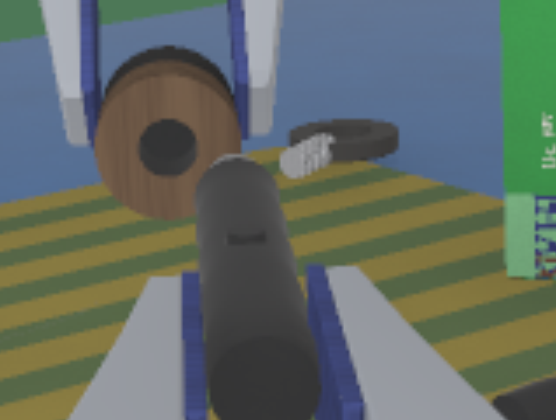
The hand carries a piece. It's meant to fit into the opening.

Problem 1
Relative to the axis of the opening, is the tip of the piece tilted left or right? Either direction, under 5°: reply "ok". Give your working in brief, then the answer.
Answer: Tip at (234, 181)
50 mm back along its center line: (250, 294)
If it were straight, that would be at (250, 294)
The difference has a component of 0.0 px right
At about 9.59 px/mm, that's 0.0 / 9.59 = 0.0 mm
Its tail end leans asin(0.0 / 50) = 0° that way
So: ok

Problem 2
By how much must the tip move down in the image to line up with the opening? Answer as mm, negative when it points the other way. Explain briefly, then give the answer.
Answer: Tip at (234, 181), opening at (168, 148)
Gap along the axis ≈ 0.1 mm
Pushed straight in, it lands at (234, 180)
Its miss has a component of 32.1 px down in the image
Scale that way ≈ 7.41 px/mm
Offset = 32.1 / 7.41 = 4.3 mm
So: -4.3

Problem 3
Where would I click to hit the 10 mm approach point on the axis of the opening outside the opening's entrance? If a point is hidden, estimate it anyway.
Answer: (168, 165)

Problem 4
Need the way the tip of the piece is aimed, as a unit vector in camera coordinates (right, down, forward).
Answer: [0.03, -0.21, 0.98]

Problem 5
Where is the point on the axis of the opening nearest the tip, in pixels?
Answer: (168, 148)
